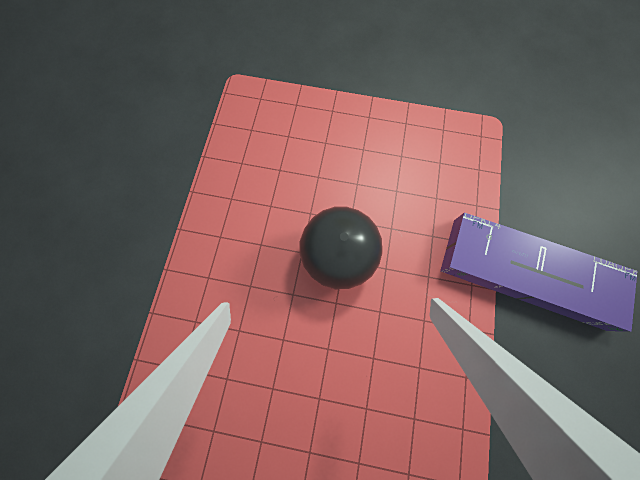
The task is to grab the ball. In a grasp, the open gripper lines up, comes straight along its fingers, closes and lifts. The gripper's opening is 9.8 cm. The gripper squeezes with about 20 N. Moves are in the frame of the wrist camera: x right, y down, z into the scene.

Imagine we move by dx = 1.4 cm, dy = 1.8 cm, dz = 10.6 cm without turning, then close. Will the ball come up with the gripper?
No.

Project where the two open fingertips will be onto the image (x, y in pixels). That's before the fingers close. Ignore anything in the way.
[284, 302] and [401, 300]
